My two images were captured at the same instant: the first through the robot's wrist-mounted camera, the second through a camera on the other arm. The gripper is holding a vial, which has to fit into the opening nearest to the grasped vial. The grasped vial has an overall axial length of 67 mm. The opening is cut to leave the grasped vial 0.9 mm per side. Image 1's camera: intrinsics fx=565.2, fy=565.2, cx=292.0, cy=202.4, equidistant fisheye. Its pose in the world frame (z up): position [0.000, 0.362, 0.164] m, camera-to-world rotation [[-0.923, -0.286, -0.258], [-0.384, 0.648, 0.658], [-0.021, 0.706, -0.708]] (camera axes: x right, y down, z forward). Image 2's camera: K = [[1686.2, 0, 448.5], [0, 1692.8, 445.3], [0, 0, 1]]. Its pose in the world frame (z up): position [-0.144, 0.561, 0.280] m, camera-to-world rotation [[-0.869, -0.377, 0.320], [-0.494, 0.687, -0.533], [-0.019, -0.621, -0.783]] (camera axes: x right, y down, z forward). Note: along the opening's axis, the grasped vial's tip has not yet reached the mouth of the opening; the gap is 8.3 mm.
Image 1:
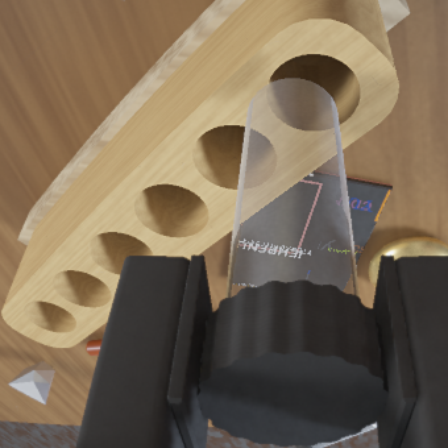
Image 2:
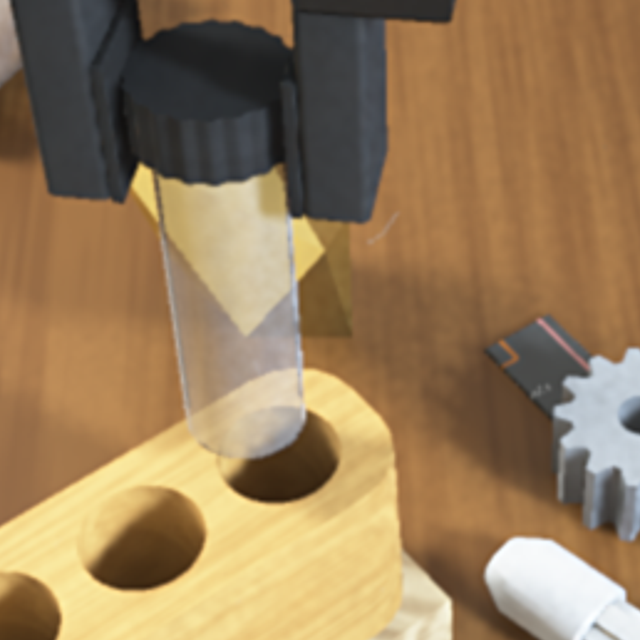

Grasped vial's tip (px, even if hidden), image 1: (292, 116)
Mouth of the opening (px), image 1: (313, 94)
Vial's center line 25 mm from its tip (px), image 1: (292, 190)
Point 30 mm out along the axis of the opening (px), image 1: (314, 186)
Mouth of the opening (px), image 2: (278, 453)
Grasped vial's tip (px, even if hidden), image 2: (246, 419)
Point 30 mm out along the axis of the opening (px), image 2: (259, 332)
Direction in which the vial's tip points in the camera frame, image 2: [-0.01, 0.69, 0.73]
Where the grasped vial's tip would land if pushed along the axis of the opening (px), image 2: (252, 451)
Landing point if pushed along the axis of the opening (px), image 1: (293, 94)
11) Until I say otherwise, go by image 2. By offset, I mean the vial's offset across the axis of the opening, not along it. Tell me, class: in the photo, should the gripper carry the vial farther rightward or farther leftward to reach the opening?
It should carry it farther rightward.
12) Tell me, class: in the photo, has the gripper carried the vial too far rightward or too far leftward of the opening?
It has carried it too far leftward.
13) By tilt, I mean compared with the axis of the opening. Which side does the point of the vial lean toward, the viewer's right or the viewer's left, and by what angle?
The viewer's left, 3°
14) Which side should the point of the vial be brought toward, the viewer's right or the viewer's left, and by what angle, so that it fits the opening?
The viewer's right, 3°
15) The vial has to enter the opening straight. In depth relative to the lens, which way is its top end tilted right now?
Away from the lens
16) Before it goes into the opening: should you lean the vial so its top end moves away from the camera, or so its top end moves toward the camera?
toward
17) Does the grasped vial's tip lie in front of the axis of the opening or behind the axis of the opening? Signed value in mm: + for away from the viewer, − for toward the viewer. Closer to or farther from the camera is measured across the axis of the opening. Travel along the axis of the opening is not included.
1
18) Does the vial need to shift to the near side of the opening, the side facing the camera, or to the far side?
near
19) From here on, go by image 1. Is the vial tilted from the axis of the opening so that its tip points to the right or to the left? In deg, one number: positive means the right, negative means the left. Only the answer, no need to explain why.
-1
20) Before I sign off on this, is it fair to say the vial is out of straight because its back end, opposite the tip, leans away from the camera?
No
